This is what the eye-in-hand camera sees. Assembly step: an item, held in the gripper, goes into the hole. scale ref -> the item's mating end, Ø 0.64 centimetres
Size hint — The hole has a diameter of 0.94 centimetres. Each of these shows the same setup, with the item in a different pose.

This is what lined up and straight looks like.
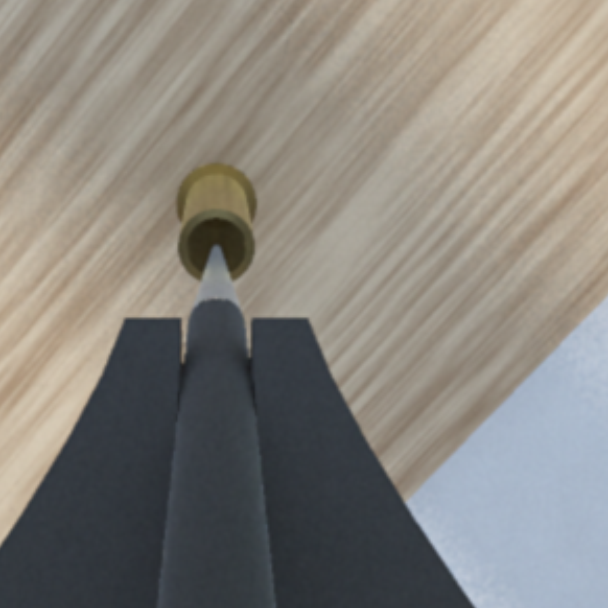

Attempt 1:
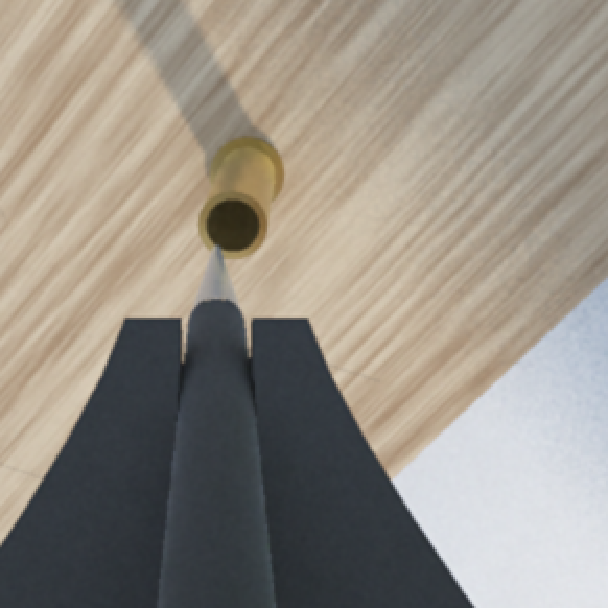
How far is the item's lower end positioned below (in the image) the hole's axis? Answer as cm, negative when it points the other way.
-0.10

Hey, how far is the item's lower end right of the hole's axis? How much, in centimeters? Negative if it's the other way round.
-0.12

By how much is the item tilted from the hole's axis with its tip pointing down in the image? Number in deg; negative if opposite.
4.3

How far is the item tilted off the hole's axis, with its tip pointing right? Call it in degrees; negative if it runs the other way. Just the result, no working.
-4.8

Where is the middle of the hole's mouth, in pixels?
(232, 225)

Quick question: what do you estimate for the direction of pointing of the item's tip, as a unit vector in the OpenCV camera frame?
[0.00, -0.26, 0.97]
